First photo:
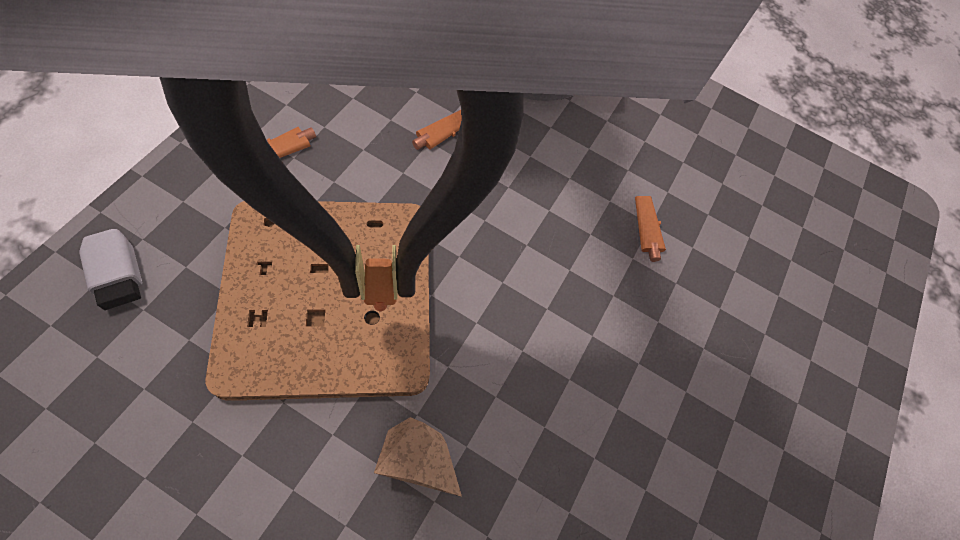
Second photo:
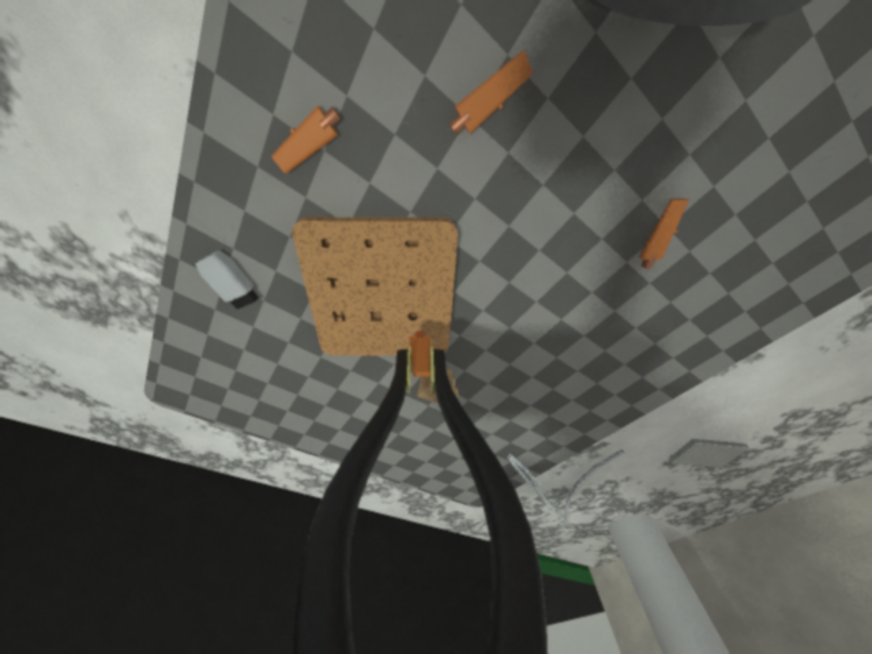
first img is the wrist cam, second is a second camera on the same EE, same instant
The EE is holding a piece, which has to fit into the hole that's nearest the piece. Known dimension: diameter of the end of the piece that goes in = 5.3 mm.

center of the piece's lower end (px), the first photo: (380, 305)
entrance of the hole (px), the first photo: (372, 317)
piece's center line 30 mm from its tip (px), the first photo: (378, 270)
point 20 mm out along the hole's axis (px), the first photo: (369, 299)
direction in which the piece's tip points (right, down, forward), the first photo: [-0.15, 0.45, 0.88]
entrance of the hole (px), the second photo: (412, 316)
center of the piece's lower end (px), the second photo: (419, 333)
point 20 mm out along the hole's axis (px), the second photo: (412, 335)
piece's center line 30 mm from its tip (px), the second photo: (421, 366)
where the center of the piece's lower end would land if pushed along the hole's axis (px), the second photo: (419, 318)
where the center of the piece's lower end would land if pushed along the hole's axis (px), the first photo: (382, 320)
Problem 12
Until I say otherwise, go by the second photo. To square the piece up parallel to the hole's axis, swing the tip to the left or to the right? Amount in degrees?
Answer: right, 1°
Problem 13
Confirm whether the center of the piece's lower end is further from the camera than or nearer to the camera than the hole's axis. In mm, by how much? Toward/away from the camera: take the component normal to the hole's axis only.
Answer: further, 1 mm
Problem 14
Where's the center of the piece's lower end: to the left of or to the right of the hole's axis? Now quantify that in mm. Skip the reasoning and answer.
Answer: right, 4 mm
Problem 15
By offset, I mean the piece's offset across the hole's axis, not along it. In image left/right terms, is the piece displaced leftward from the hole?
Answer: No
